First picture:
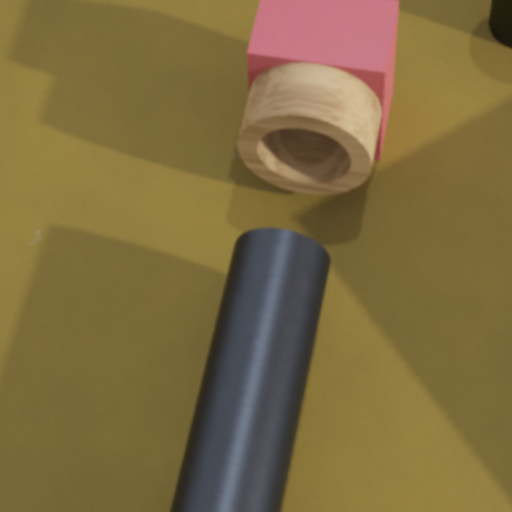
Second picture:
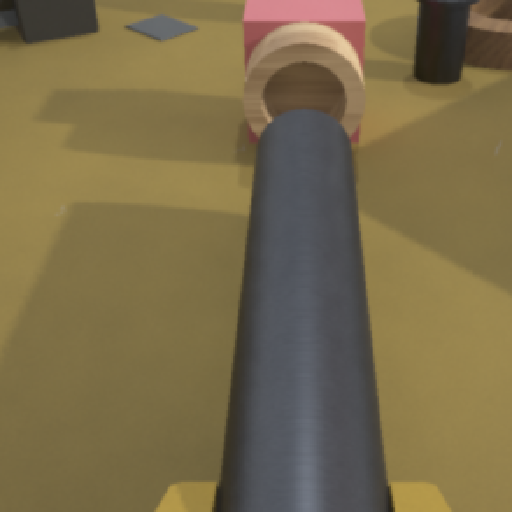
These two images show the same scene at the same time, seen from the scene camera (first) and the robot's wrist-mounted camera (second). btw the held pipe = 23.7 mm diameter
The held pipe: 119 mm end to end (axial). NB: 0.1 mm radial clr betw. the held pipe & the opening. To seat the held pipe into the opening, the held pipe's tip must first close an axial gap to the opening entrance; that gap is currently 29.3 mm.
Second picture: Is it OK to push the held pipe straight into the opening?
Yes. It's lined up and straight, so guide it straight in.
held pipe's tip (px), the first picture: (282,254)
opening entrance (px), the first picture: (304,156)
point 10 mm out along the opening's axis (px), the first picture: (297,188)
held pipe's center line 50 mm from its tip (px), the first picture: (240,444)
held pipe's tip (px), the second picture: (304,152)
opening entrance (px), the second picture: (304,102)
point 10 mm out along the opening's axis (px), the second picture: (304,118)
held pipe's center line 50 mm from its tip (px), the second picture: (303,278)
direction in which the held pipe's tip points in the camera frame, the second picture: [0.00, -0.58, 0.81]
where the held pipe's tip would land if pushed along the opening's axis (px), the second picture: (304,101)
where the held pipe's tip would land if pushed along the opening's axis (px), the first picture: (304,155)

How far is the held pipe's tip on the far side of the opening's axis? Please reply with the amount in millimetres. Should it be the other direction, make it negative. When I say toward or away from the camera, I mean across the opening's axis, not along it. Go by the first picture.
-0.1
